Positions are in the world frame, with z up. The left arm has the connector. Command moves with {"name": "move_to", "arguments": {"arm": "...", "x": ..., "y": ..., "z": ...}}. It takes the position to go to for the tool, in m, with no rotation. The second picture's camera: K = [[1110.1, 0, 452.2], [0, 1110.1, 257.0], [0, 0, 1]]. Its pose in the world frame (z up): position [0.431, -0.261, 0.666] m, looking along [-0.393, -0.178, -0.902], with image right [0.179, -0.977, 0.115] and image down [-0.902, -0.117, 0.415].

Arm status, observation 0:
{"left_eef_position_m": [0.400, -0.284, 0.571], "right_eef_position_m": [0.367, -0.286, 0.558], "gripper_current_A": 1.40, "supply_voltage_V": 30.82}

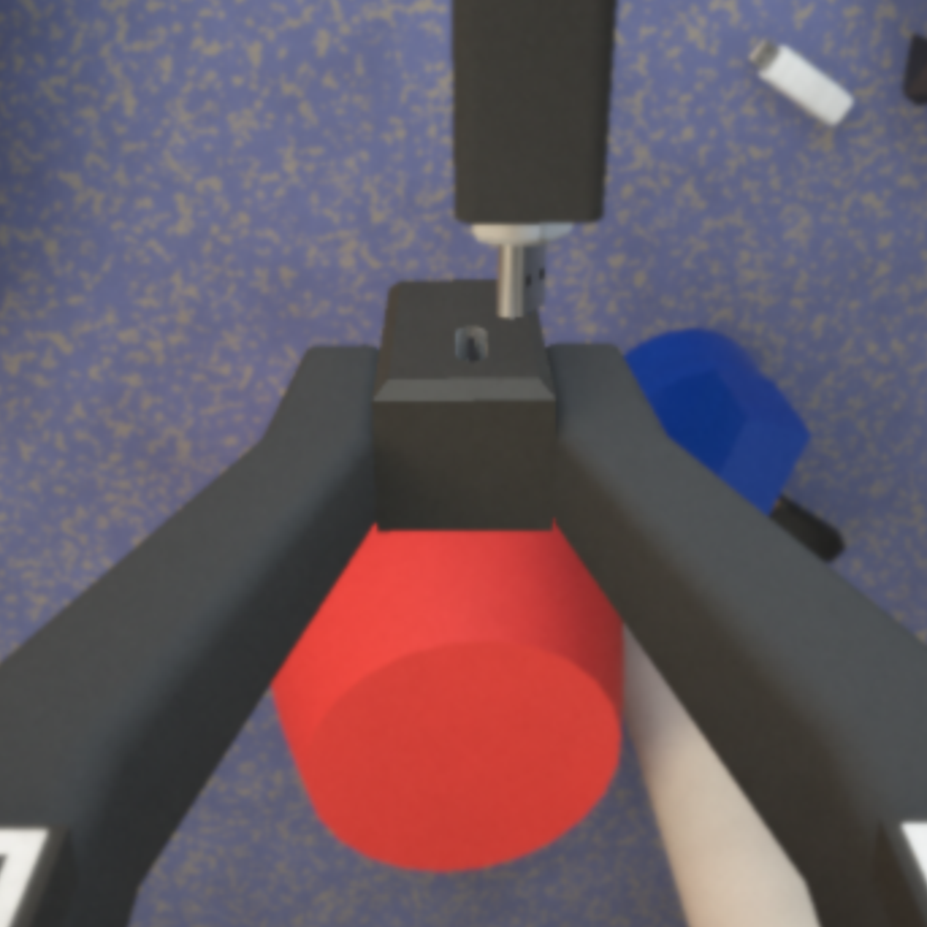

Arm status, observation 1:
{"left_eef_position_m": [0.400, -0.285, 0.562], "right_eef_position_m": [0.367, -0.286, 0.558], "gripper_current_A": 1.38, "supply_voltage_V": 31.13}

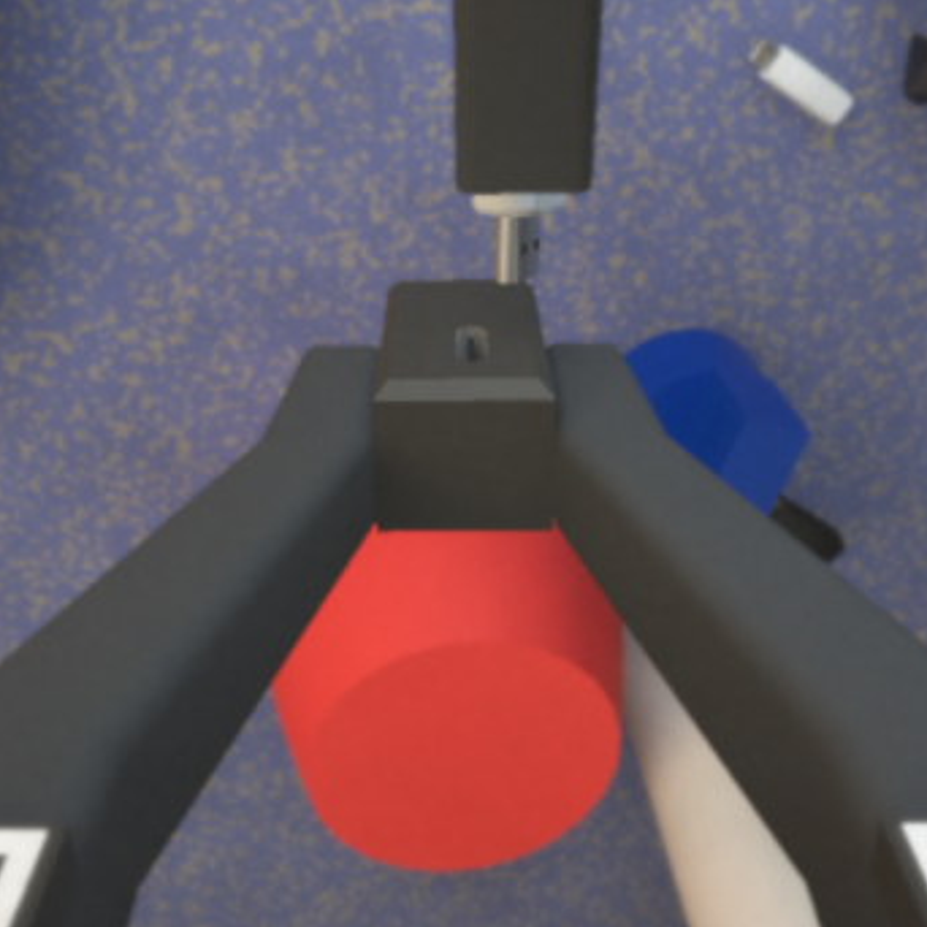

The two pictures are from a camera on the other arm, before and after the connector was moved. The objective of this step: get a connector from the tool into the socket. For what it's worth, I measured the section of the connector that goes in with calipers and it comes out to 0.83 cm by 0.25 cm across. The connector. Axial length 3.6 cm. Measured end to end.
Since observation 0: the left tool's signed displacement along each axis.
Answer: [0.000, -0.001, -0.009]
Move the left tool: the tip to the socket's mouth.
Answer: {"name": "move_to", "arguments": {"arm": "left", "x": 0.391, "y": -0.282, "z": 0.561}}
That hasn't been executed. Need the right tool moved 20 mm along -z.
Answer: {"name": "move_to", "arguments": {"arm": "right", "x": 0.367, "y": -0.286, "z": 0.538}}
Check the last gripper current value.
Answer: 1.38 A
